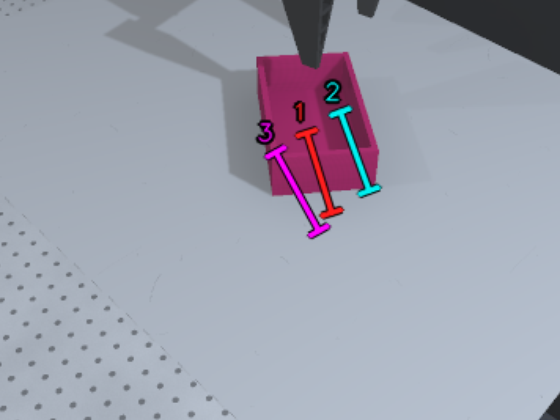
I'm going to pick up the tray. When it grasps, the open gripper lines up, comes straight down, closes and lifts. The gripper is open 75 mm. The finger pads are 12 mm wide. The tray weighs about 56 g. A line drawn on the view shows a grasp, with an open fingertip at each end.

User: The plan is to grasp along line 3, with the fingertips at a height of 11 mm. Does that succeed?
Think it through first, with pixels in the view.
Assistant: Open fingertips: (275, 152) and (318, 230)
Way in: a finger hits the tray at (267, 125).
Answer: No.
